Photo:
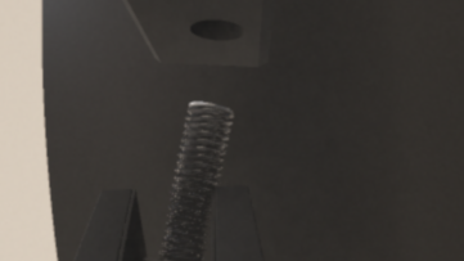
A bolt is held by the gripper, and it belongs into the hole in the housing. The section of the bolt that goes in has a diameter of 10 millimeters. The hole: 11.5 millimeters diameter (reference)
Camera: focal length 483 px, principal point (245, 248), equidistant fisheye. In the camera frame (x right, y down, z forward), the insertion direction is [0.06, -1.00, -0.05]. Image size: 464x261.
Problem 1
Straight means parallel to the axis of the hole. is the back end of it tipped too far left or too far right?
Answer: left
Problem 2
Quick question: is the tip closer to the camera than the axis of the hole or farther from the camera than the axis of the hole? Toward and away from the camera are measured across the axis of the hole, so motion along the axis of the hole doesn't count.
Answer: farther
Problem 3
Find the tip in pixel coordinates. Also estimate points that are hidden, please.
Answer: (211, 108)
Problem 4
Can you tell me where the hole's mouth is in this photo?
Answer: (217, 30)
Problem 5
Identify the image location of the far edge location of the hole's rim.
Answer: (216, 40)
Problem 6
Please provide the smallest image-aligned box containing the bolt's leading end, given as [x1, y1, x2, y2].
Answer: [189, 101, 233, 114]
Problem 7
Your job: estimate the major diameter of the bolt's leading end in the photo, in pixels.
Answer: 45
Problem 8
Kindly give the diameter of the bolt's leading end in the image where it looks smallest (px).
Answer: 10
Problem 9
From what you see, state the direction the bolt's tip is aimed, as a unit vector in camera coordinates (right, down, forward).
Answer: [0.19, -0.98, -0.04]
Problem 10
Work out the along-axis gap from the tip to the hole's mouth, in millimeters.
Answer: 16
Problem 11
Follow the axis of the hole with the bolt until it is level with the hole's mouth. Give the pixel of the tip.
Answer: (217, 37)
